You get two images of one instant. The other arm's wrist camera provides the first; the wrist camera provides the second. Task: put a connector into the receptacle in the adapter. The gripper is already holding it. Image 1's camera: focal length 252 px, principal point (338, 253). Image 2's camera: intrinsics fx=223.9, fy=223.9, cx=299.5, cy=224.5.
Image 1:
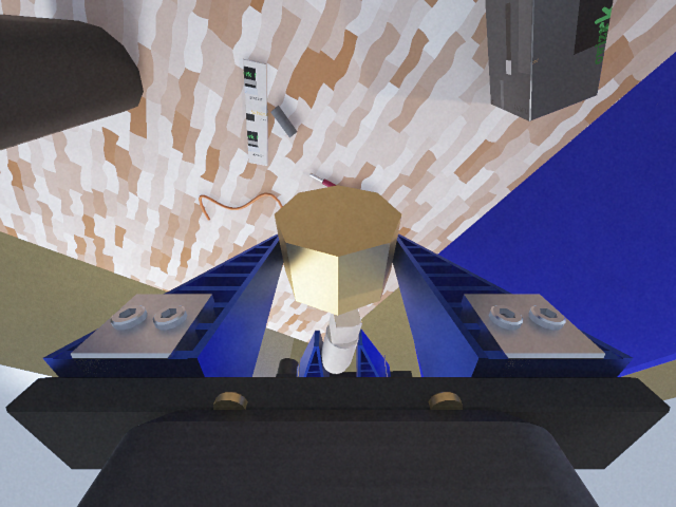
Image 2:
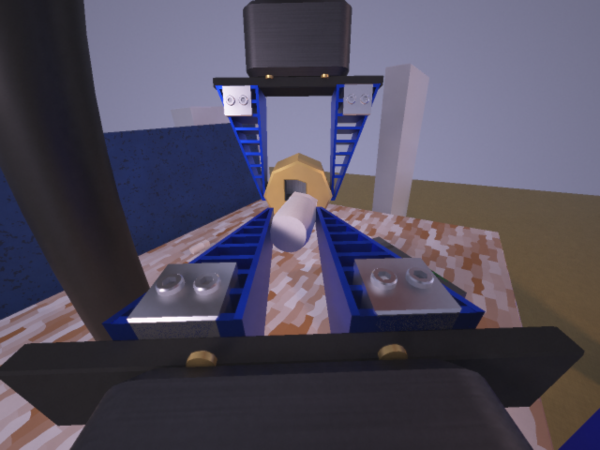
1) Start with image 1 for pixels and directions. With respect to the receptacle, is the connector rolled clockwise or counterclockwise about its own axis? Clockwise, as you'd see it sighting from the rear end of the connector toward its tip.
Clockwise

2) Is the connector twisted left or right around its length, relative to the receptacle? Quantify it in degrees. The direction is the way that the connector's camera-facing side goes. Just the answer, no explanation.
8.7 deg right

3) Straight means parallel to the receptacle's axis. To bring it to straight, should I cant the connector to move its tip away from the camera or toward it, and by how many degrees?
Tip toward the camera, 5.6°

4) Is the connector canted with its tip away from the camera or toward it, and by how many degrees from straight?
Tip away from the camera, 5.6°

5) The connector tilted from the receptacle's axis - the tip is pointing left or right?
Right

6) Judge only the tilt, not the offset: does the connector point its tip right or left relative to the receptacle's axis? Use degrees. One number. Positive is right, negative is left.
9.1
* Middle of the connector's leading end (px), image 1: (347, 315)
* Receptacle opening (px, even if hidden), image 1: (334, 280)
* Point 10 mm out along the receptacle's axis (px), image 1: (334, 294)
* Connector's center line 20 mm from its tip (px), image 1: (340, 339)
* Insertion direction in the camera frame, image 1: [0.00, -0.75, -0.66]
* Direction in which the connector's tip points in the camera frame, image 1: [0.16, -0.80, -0.58]
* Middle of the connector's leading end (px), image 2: (304, 205)
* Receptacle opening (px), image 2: (295, 190)
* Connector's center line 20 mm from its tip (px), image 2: (297, 217)
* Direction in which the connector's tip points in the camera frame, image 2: [0.19, -0.37, 0.91]
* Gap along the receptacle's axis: 26.7 mm
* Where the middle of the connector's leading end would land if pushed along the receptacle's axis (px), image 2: (304, 190)
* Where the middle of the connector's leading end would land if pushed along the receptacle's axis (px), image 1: (348, 280)
